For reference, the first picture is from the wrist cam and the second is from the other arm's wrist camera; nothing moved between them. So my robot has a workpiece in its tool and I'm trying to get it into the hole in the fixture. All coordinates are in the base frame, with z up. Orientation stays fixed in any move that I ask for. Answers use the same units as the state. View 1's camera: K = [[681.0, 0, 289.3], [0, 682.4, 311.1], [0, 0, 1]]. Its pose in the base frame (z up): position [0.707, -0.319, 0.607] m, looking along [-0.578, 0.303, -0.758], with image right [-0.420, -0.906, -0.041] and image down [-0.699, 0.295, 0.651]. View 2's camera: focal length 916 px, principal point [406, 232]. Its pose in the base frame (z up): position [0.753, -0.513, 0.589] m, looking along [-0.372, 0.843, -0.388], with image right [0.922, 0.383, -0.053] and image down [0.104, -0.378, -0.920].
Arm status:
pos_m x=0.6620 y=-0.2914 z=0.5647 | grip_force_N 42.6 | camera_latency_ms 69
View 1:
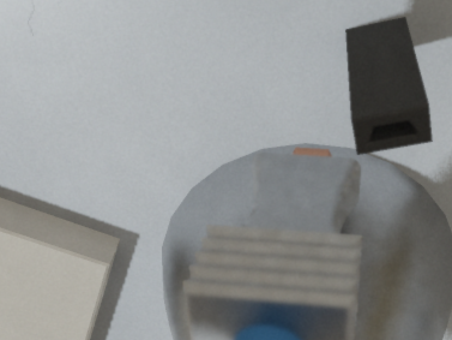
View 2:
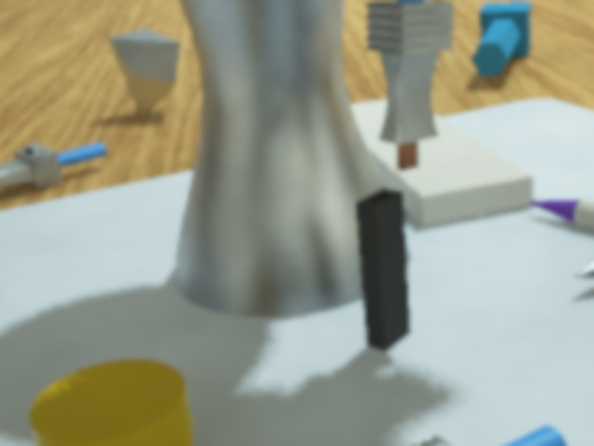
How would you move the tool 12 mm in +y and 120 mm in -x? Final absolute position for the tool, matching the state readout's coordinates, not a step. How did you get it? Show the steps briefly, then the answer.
Now at x=0.6620 y=-0.2914 z=0.5647
Move by x=-0.1200 y=0.0120 z=0.0000
x: 0.6620 - 0.1200 = 0.5420
y: -0.2914 + 0.0120 = -0.2794
z: 0.5647 + 0.0000 = 0.5647
=> x=0.5420 y=-0.2794 z=0.5647
